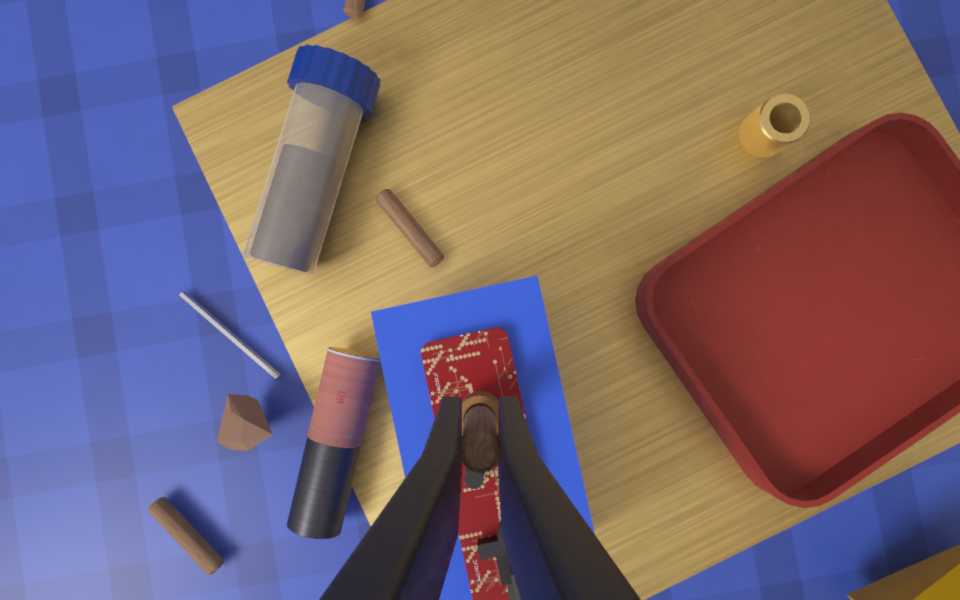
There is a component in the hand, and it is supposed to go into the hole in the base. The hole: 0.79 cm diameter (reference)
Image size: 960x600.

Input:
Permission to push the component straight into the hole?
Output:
Yes. It's lined up and straight, so push it straight in.
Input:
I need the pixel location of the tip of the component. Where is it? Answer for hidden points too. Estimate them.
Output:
(480, 420)
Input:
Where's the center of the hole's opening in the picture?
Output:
(479, 418)
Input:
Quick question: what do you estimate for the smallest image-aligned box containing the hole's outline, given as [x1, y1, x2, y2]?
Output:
[464, 403, 495, 434]
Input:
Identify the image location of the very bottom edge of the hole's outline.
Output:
(479, 434)
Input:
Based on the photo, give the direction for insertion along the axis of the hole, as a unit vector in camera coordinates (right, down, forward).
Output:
[0.02, 0.05, 1.00]
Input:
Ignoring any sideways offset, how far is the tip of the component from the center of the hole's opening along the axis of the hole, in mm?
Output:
Unclear when looking along the axis: probably 0 to 7 mm. A side view would settle it.
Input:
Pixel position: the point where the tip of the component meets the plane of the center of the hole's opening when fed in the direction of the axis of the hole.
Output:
(480, 419)
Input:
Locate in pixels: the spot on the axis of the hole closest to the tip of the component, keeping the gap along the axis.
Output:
(479, 420)
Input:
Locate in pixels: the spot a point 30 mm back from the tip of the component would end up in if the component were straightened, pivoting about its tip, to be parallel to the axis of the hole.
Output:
(477, 443)
